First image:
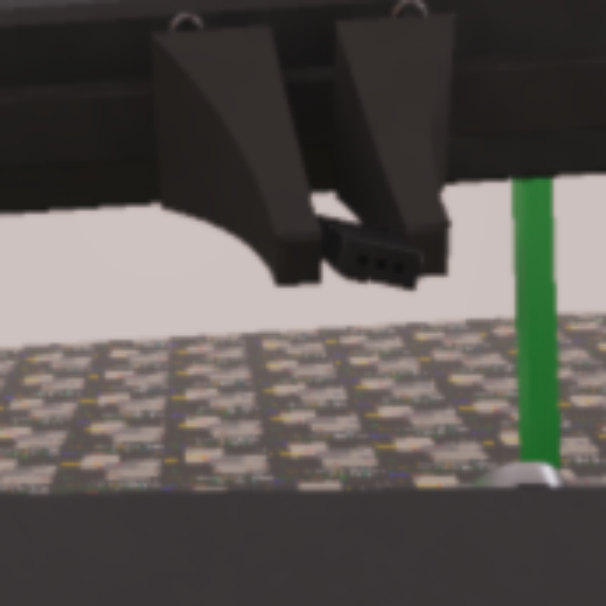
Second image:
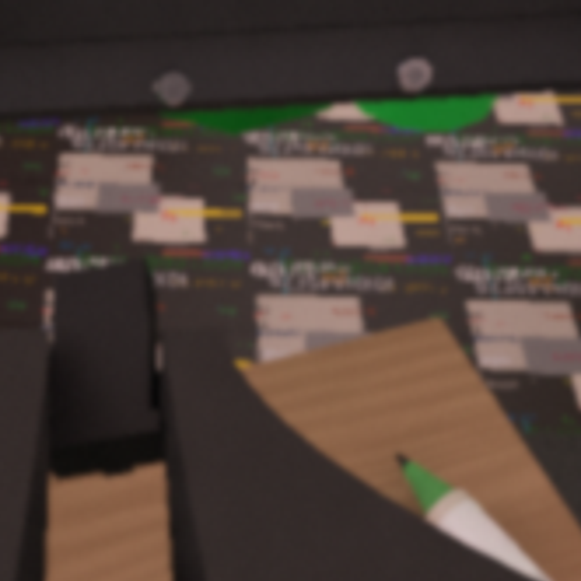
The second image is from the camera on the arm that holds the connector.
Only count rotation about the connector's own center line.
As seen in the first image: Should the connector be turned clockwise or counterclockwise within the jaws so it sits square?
Counterclockwise
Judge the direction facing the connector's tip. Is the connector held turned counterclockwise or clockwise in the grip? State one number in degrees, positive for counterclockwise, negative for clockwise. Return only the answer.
-16
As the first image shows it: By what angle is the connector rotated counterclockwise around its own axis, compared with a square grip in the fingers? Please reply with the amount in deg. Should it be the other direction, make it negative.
-16
